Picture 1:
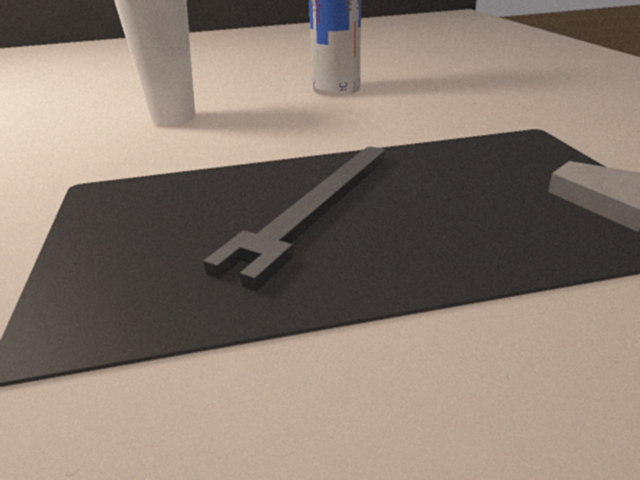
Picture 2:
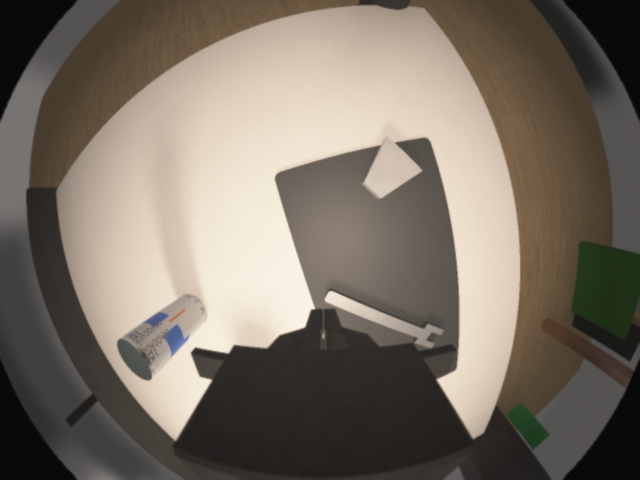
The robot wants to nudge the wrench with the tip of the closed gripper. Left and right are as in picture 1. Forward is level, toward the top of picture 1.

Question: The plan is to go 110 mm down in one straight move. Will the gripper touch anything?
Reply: No
